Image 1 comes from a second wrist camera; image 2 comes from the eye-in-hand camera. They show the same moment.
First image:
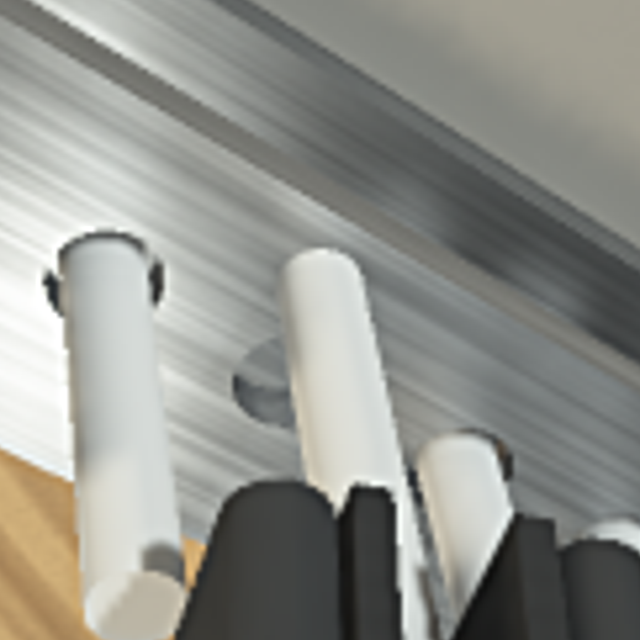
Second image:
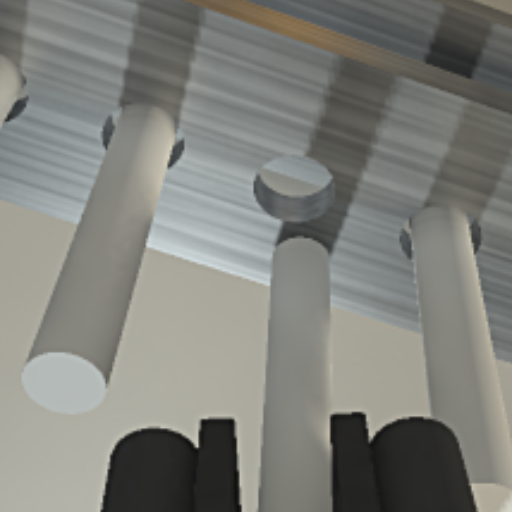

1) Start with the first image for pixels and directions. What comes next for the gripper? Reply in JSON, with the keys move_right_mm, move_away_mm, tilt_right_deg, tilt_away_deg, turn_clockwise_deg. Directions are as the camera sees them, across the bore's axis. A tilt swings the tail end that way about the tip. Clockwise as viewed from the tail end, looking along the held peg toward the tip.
{"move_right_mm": -3.3, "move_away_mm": 7.9, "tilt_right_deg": 1, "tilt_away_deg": 1, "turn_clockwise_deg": 0}
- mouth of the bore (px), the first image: (290, 381)
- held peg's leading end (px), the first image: (318, 286)
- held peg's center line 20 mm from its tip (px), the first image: (355, 472)
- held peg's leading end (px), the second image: (300, 259)
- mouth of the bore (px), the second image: (294, 189)
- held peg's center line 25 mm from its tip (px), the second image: (297, 457)
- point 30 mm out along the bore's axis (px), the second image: (279, 426)
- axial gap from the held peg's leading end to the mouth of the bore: 1 mm
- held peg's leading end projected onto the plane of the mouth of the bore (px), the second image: (300, 256)
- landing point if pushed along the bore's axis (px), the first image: (317, 282)
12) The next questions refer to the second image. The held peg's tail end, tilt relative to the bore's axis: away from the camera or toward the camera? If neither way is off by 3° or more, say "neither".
neither
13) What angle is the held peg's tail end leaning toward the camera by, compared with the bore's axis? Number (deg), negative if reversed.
0
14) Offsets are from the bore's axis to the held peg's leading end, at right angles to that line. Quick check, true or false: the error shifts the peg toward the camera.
False
